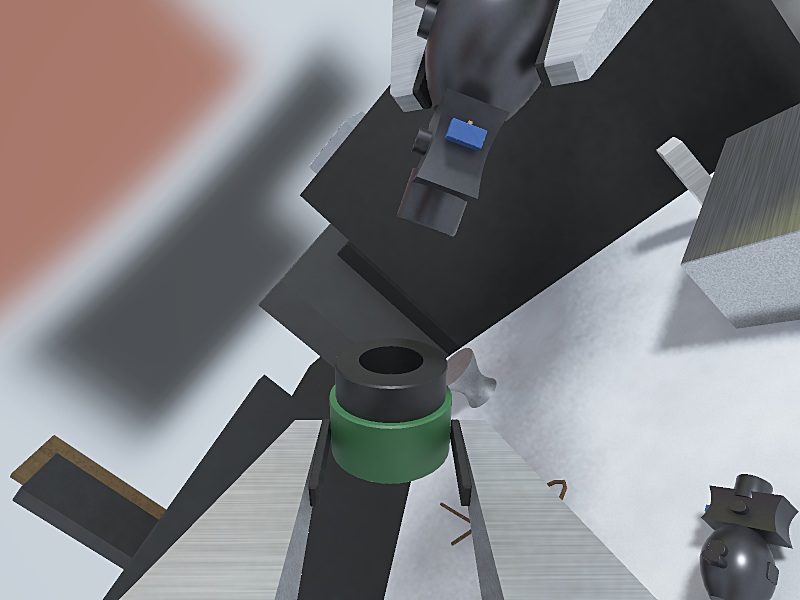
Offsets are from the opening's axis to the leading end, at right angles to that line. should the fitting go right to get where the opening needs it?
no
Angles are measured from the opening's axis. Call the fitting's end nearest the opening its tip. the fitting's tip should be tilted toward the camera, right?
no
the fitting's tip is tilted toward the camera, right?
yes
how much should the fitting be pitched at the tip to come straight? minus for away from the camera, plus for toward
-10°
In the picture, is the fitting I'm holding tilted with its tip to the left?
Yes
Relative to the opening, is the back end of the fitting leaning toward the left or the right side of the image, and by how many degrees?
Toward the right side, 18 degrees
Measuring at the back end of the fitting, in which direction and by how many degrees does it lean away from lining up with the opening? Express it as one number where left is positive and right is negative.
-18°
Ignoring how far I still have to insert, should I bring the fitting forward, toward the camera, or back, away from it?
I should bring it forward.
